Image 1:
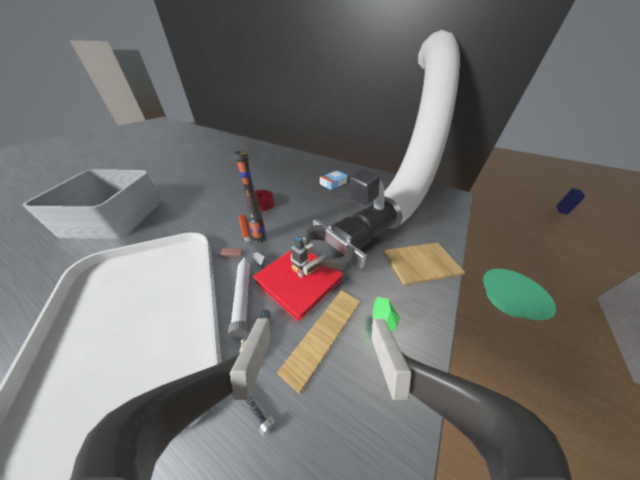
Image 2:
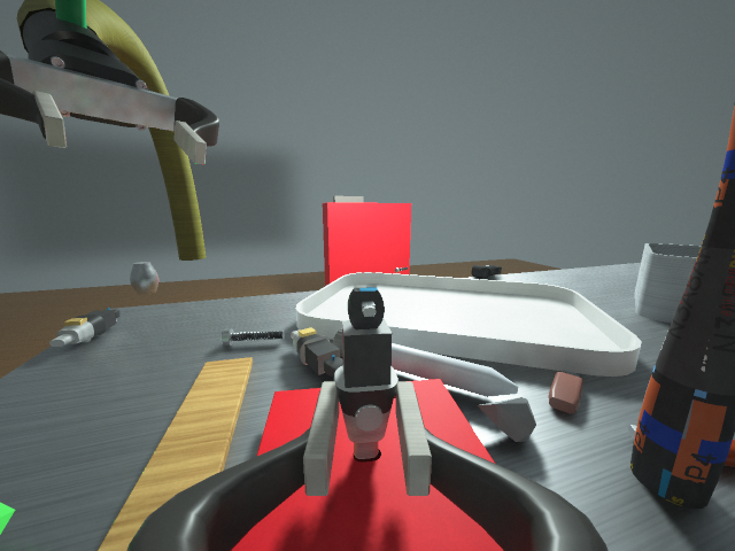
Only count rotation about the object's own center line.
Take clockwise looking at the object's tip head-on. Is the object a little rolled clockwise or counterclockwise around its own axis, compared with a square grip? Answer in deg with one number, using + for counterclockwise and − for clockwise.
-7

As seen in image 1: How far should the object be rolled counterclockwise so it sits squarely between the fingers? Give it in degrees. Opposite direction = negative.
-7
